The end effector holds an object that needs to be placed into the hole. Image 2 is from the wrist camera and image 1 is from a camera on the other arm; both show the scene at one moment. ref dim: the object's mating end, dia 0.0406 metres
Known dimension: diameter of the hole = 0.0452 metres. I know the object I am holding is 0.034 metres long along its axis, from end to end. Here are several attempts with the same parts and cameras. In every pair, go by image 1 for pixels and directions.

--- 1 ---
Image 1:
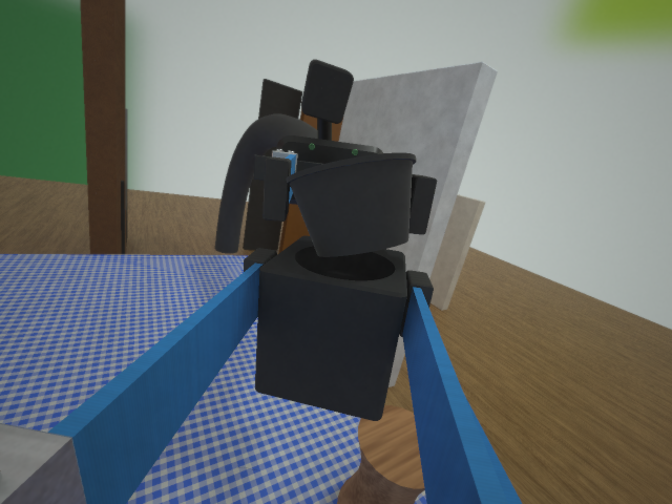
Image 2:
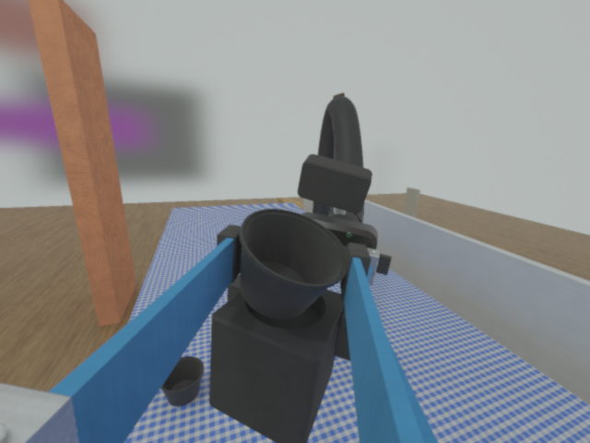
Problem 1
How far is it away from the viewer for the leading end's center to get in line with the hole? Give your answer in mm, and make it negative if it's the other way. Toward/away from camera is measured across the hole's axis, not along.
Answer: -0.7
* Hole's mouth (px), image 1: (345, 260)

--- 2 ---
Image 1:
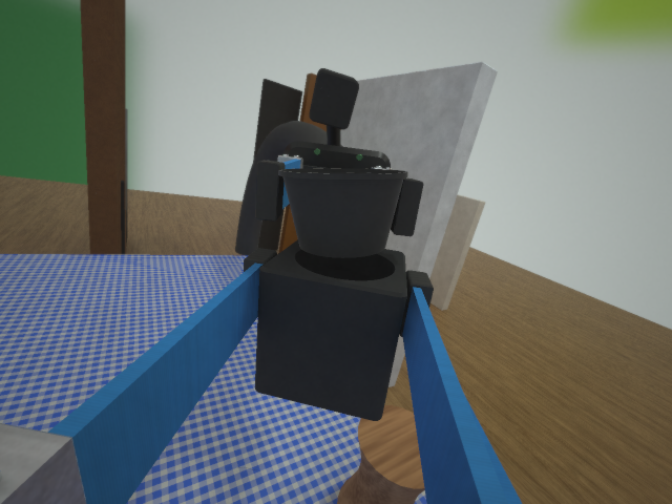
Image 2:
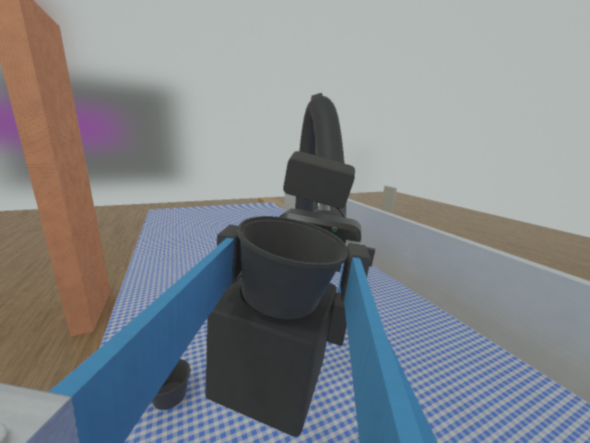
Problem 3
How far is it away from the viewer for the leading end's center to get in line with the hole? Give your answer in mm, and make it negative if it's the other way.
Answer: -8.9
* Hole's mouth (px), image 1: (345, 260)

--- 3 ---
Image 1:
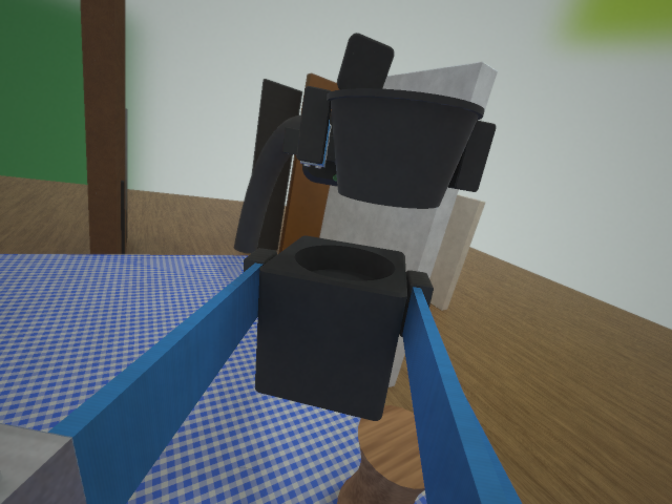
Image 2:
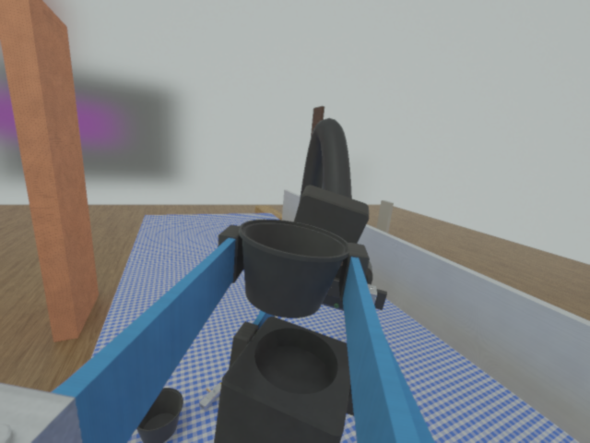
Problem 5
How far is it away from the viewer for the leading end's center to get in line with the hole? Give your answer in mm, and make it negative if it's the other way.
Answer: 4.3
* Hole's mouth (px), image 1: (345, 260)
